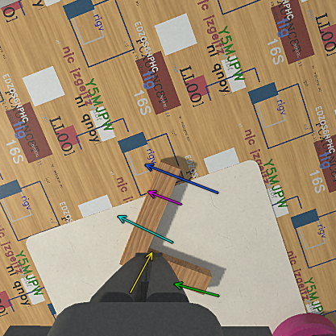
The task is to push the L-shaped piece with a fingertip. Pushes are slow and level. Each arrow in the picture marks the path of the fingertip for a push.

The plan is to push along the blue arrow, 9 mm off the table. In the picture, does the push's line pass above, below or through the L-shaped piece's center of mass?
Above it

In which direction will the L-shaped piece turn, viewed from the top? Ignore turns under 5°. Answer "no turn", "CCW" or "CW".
CCW
